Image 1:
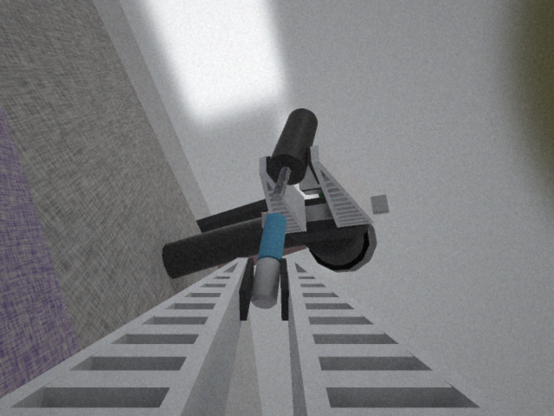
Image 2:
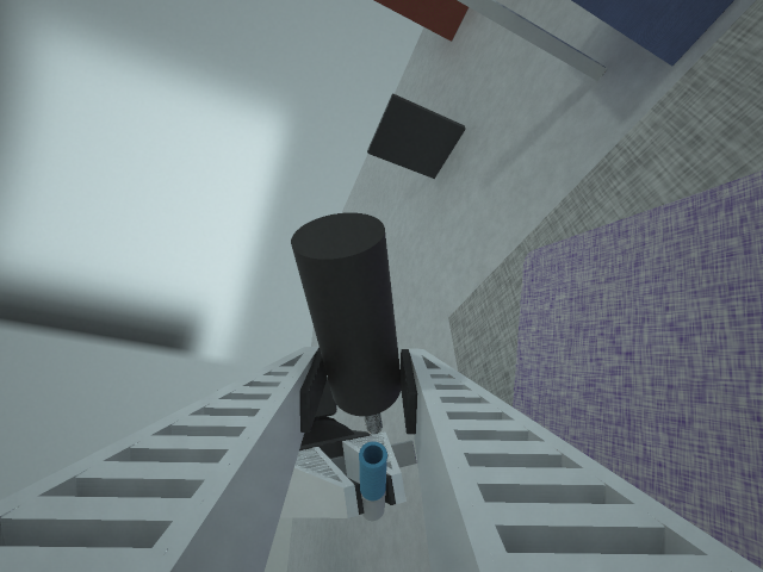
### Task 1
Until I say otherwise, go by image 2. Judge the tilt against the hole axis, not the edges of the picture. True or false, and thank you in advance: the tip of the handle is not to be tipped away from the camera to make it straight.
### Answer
True
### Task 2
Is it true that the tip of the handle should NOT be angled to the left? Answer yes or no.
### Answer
no
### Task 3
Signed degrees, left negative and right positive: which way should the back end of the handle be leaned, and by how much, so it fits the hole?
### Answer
+6.6°
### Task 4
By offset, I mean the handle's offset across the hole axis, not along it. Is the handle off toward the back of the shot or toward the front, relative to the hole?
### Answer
Toward the back
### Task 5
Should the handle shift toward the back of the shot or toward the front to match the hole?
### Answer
Toward the front
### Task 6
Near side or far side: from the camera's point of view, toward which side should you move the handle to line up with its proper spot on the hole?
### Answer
Near side
